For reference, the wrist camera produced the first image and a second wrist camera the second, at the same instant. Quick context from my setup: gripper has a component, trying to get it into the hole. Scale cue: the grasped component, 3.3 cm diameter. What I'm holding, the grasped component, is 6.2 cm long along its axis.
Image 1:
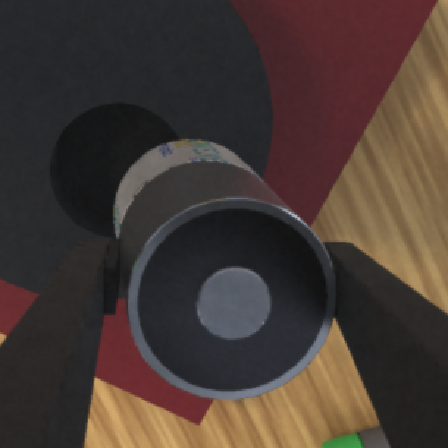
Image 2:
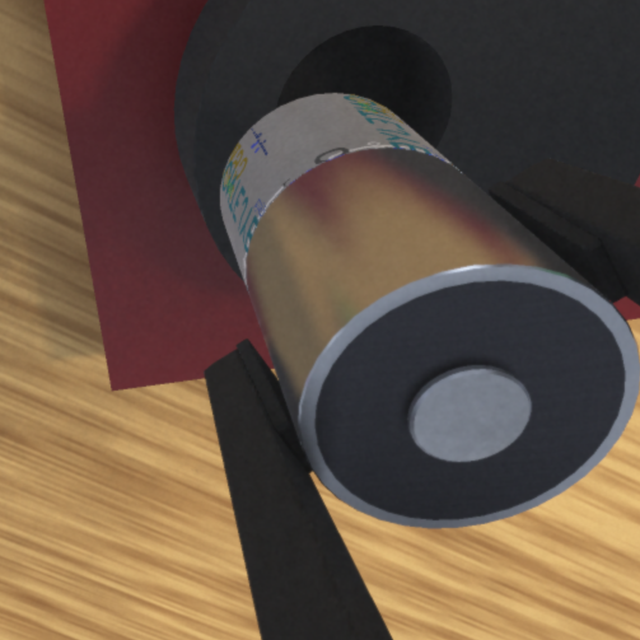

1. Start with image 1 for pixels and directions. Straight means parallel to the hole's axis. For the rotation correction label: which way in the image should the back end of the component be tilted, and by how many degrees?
Left, 3°
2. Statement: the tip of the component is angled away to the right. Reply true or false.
false
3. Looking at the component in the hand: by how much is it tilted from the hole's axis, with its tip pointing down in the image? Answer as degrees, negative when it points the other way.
0
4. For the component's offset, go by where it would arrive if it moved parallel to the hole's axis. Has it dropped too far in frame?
Yes
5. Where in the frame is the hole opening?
(118, 171)
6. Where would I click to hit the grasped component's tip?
(188, 213)
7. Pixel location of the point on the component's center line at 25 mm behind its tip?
(203, 242)
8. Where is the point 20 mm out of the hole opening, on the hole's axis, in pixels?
(118, 187)
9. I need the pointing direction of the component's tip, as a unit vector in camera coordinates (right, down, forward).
[-0.09, -0.19, 0.98]
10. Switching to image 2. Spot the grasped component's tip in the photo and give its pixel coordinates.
(318, 189)
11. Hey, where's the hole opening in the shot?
(362, 115)
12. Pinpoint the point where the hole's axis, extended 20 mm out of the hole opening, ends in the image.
(401, 145)
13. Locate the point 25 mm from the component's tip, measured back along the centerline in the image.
(362, 254)
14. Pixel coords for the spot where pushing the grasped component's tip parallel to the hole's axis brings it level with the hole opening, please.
(280, 144)
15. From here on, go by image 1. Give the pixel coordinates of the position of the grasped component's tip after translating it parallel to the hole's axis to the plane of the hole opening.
(181, 189)
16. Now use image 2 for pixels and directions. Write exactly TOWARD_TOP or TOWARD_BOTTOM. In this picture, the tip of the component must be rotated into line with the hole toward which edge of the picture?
TOWARD_BOTTOM
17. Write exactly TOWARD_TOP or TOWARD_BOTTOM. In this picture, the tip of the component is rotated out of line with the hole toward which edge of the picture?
TOWARD_TOP
